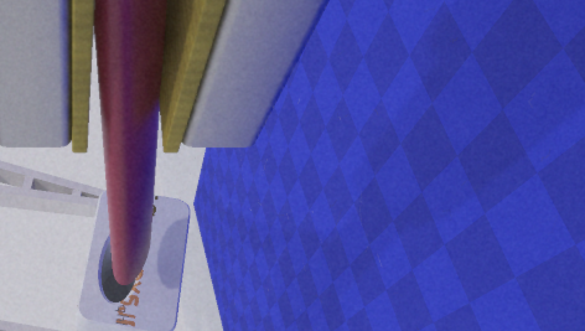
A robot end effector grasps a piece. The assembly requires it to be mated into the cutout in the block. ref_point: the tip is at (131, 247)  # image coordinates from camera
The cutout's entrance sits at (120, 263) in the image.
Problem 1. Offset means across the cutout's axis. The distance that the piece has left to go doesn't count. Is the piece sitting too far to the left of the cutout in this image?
No

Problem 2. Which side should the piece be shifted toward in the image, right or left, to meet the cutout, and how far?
Left, 2 mm

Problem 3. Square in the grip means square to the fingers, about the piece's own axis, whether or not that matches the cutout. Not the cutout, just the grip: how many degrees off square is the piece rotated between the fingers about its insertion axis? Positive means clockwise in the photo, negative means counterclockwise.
14.9°

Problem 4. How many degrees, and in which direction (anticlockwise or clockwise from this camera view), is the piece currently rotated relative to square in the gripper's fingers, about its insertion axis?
14.9°, clockwise

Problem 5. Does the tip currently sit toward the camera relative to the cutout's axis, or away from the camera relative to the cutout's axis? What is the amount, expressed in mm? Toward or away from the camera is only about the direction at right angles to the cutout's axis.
toward, 1 mm

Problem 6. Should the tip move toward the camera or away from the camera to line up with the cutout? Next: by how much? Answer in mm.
away, 1 mm

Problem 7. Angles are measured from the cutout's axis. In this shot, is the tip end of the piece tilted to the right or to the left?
It's tilted to the right.

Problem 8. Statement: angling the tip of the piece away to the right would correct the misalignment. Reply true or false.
false

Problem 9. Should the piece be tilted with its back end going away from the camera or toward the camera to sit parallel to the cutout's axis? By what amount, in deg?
toward, 1.1°

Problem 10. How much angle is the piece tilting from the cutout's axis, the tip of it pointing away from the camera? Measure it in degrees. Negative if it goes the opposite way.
-1.1

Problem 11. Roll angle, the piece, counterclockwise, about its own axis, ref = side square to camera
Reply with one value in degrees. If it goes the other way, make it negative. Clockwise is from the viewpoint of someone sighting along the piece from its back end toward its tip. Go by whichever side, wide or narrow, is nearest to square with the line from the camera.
-12.1

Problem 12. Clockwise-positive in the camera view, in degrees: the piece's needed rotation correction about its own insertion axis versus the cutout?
-3.6°

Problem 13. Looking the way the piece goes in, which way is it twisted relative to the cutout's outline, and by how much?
Clockwise, 3.6°

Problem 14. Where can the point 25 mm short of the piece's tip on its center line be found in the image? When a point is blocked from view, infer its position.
(131, 187)

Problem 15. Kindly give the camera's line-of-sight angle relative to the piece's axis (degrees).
29.4°

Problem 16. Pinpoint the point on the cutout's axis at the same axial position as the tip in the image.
(125, 243)

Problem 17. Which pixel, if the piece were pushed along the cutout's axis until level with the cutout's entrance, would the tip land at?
(127, 266)
